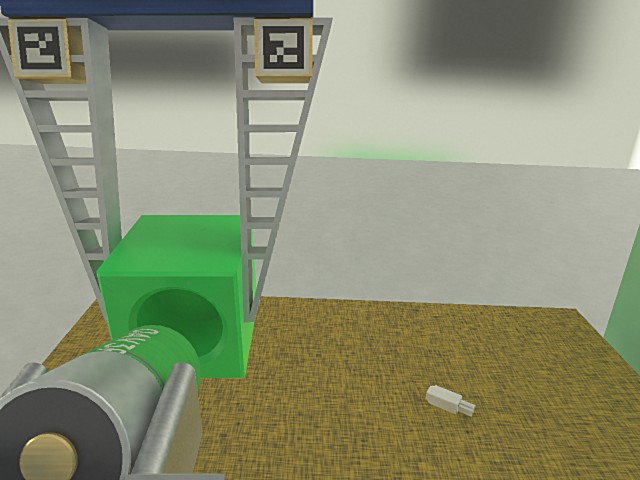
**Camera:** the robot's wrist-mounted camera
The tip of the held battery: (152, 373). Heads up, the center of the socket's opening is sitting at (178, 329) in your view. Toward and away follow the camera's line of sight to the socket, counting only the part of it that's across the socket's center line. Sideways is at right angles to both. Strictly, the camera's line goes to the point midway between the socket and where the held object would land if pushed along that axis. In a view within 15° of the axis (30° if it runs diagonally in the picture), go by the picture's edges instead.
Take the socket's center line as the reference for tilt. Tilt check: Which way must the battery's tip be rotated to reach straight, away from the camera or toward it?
The tip must be rotated 24° toward the camera.
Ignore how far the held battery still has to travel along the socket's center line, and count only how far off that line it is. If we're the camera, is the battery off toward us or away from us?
toward us
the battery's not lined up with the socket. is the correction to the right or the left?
to the right
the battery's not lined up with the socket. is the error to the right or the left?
to the left
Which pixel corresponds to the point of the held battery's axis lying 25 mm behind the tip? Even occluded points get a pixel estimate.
(114, 406)
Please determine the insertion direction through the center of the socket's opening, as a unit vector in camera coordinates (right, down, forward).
[0.00, -0.43, 0.90]
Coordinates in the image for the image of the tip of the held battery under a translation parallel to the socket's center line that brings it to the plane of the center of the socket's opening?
(176, 317)
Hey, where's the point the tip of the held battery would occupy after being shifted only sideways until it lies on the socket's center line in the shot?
(155, 386)
